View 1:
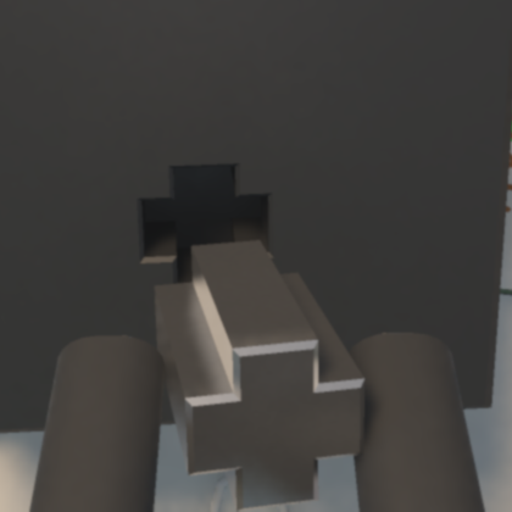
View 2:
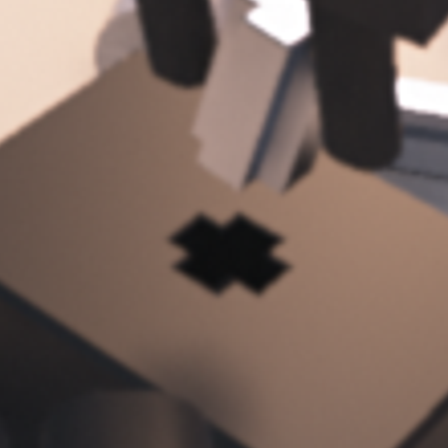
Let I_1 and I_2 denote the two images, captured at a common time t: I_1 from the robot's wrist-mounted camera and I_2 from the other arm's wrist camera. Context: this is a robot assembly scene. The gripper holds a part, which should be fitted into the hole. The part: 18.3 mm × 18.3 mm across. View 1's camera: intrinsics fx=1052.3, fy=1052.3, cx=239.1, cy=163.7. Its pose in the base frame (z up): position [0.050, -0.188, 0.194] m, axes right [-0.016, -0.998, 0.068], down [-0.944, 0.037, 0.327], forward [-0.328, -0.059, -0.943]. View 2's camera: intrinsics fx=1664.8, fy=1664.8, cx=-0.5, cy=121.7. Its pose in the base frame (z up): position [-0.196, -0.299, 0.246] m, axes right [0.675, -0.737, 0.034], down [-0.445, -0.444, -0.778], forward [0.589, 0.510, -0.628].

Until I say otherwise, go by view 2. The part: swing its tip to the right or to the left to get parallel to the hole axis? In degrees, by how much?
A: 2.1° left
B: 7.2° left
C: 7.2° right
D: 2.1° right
C
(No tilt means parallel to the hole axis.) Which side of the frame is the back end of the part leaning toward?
Right
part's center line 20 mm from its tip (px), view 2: (282, 60)
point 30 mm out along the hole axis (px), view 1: (215, 323)
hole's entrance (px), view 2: (228, 253)
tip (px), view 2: (250, 155)
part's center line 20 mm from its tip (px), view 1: (257, 382)
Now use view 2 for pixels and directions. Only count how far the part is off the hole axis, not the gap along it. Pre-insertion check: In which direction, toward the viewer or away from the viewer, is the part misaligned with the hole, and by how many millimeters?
Toward the viewer, 1.9 mm
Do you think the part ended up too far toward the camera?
Yes
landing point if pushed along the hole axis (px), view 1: (217, 235)
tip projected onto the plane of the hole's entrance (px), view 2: (232, 261)
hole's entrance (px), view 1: (206, 228)
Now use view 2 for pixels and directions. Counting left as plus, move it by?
0.8 mm
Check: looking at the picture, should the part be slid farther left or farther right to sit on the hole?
Farther left
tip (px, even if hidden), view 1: (226, 308)
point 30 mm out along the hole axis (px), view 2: (251, 117)
